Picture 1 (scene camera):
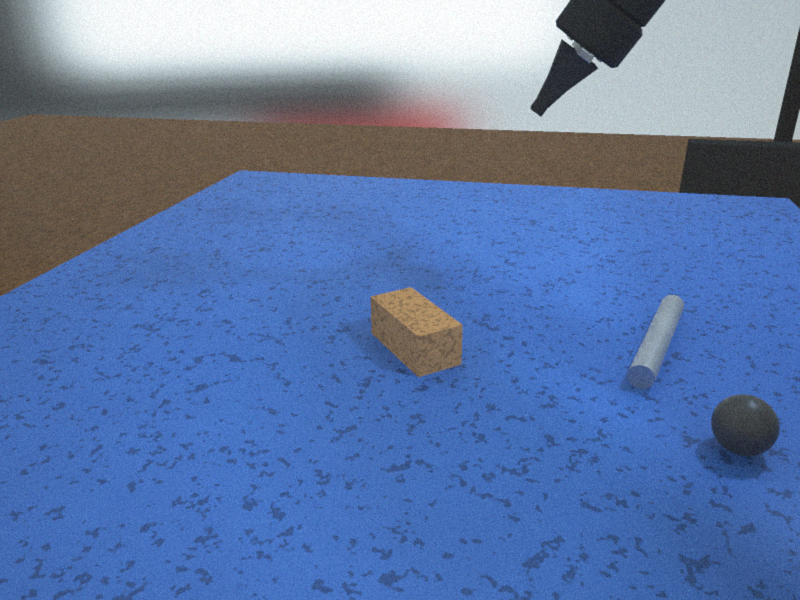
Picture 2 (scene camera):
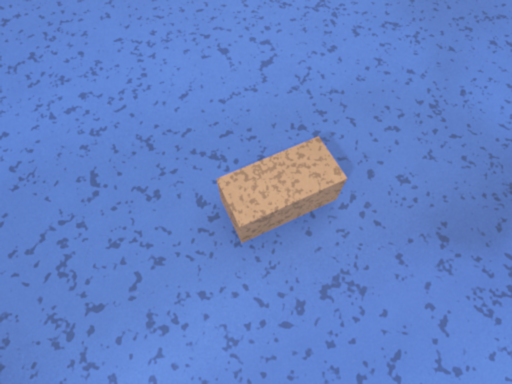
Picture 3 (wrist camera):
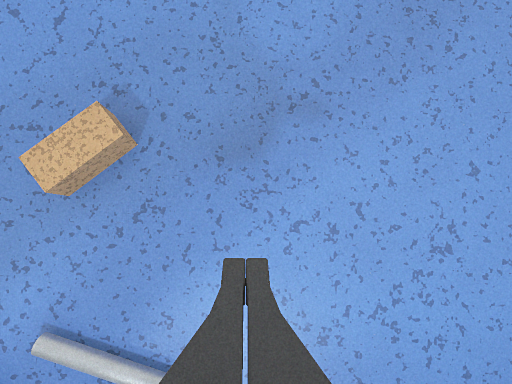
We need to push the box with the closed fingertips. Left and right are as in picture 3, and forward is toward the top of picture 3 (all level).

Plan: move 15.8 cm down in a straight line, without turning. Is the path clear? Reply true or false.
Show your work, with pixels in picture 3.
Path of the gripper's tip: (245, 268) to (245, 243)
Height above the table: 17.6 cm to 1.8 cm
Nothing is in the way.
Answer: true
